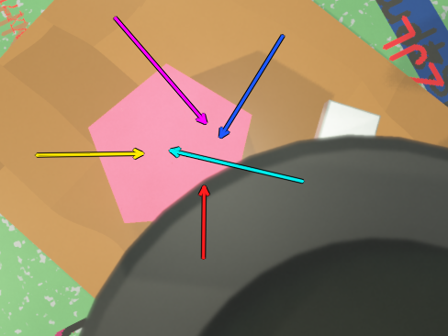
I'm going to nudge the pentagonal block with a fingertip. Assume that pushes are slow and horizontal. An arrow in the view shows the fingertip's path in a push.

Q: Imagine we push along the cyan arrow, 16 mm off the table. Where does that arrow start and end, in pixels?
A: From [302, 181] to [171, 150]

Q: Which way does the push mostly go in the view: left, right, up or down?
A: left

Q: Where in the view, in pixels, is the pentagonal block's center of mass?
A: [176, 150]

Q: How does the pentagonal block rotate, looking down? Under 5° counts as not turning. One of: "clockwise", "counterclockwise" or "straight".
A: straight
